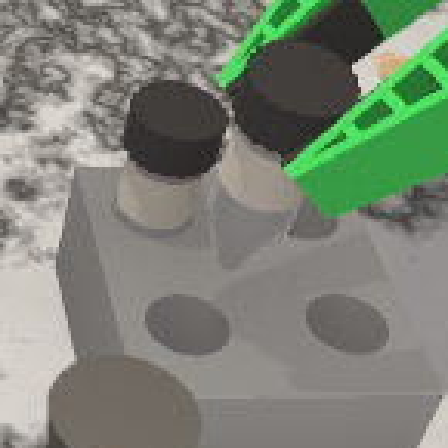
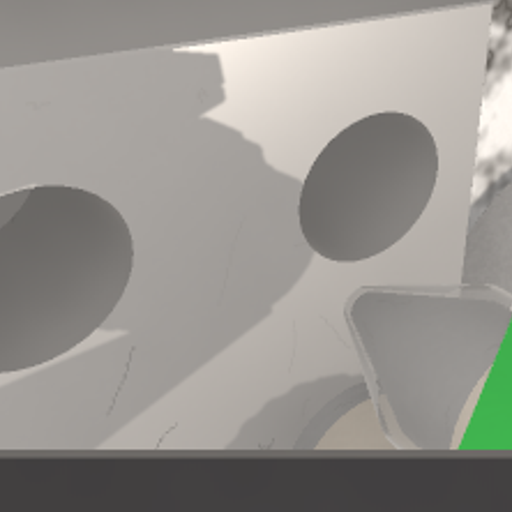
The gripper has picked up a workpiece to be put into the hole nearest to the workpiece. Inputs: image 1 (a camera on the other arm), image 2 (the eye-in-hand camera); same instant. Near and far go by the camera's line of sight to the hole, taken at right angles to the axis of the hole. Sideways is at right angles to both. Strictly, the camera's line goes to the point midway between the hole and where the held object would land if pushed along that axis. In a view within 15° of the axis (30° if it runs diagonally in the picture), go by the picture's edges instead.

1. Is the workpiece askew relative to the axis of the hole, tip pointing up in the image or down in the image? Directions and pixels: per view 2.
down

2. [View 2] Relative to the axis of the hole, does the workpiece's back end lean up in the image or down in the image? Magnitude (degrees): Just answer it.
up, 3 deg

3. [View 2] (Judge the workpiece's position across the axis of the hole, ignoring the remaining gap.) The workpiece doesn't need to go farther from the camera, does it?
Yes, it does.

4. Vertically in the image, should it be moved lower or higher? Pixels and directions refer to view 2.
Higher

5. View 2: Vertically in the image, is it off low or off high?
Low

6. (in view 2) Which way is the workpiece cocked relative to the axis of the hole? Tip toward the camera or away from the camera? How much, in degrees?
away, 4 deg

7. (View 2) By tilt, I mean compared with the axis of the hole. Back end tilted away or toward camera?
toward

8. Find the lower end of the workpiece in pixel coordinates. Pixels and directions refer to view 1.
(227, 266)

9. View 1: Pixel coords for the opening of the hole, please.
(187, 324)

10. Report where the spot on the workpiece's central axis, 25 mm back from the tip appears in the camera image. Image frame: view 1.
(262, 179)

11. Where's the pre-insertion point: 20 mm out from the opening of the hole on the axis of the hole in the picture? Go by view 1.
(210, 252)

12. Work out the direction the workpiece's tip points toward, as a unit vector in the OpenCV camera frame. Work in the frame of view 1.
[-0.13, 0.66, 0.74]

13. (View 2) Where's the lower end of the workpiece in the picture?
(361, 305)

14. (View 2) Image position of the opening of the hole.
(372, 187)

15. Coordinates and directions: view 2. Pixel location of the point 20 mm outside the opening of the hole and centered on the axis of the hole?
(490, 271)

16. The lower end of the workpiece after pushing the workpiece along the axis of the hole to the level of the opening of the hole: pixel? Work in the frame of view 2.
(306, 259)

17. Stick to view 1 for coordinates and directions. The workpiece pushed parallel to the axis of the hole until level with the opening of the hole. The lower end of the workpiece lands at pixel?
(215, 301)
